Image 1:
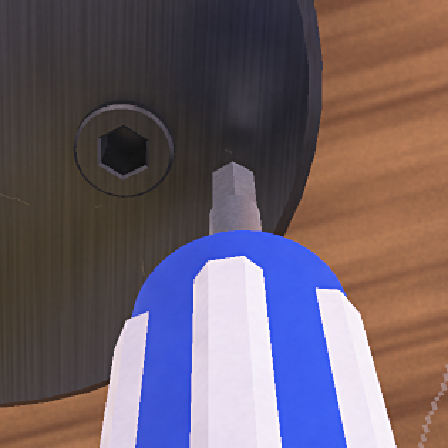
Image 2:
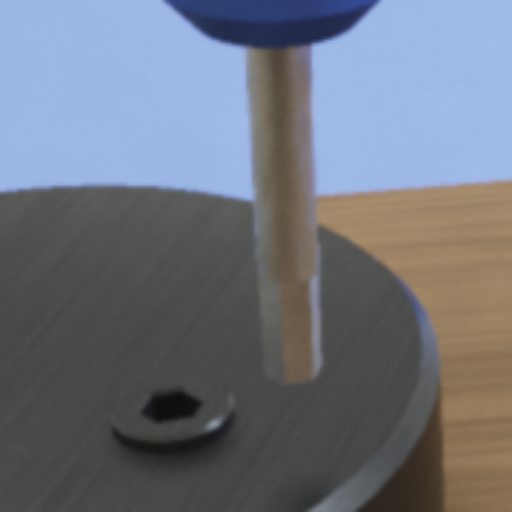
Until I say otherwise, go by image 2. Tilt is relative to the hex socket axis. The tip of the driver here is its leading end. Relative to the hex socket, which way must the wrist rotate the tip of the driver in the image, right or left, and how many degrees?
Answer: Right, 3 degrees
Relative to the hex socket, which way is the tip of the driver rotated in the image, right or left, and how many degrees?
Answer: Left, 3 degrees
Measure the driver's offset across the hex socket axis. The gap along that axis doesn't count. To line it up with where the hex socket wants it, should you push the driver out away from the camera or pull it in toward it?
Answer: Push out
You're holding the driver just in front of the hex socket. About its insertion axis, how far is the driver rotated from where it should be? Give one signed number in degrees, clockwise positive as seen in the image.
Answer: -3°
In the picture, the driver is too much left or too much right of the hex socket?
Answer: Too much right
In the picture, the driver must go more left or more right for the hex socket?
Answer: More left
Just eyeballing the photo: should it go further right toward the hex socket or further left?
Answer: It should go further left.
